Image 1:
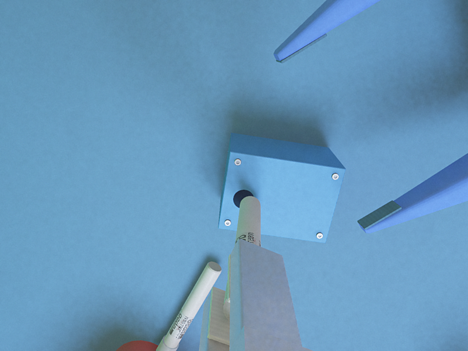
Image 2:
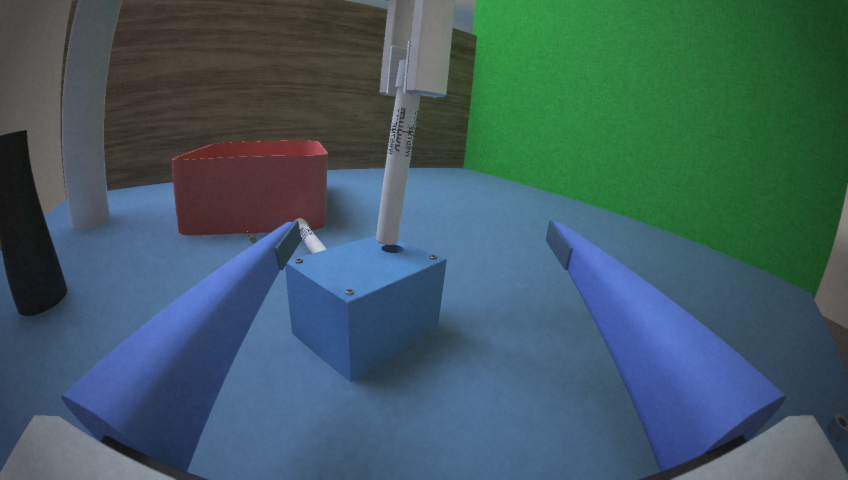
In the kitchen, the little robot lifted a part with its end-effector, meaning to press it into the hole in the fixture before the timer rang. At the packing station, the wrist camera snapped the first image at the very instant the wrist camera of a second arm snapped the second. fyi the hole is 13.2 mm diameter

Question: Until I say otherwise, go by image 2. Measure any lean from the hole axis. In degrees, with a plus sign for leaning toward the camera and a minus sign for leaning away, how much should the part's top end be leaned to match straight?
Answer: +2°
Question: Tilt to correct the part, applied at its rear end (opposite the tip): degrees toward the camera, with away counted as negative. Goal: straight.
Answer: 2°
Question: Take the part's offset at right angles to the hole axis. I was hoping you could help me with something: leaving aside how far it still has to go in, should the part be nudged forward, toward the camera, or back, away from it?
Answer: back
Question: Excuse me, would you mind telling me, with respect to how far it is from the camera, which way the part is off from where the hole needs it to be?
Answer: Too near the camera
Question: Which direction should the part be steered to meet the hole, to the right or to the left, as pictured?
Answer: It should be steered to the right.
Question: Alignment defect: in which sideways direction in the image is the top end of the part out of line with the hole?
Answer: Right
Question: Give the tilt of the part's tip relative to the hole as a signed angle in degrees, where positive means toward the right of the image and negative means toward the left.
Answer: -4°
